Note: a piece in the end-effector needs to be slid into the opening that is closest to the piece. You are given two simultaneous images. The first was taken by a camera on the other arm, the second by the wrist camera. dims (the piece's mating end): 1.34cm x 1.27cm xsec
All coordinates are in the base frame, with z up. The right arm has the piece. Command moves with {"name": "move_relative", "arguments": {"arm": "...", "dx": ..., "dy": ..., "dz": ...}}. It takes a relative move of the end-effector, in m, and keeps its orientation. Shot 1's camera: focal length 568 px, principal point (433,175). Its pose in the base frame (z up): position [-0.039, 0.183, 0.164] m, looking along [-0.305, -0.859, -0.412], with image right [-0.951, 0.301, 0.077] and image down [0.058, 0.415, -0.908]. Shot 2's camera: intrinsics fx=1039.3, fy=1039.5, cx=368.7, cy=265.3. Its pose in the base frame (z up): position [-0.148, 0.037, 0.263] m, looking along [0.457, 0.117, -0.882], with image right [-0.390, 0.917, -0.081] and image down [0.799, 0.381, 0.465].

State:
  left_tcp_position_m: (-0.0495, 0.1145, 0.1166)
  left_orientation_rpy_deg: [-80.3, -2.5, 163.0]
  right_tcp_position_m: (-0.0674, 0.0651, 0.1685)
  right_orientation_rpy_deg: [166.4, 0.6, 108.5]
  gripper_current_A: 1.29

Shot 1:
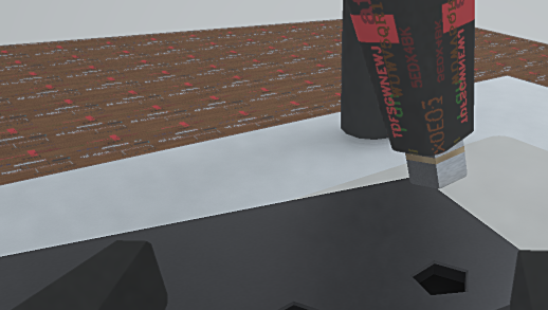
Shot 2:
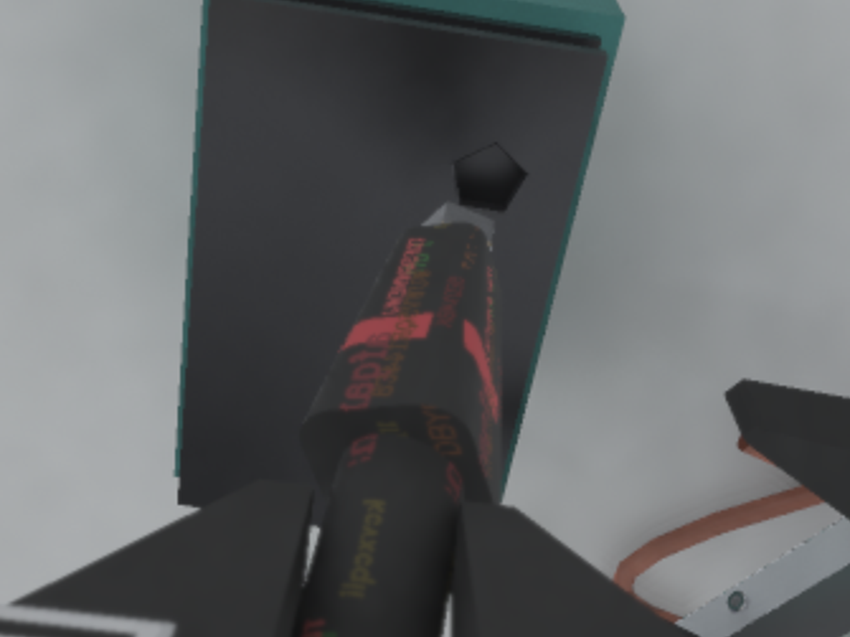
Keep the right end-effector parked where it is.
{"name": "move_relative", "arguments": {"arm": "right", "dx": 0.0000, "dy": 0.0000, "dz": 0.0000}}
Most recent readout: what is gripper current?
1.29 A
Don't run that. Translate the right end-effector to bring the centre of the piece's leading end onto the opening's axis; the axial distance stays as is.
{"name": "move_relative", "arguments": {"arm": "right", "dx": -0.0012, "dy": 0.0055, "dz": 0.0000}}
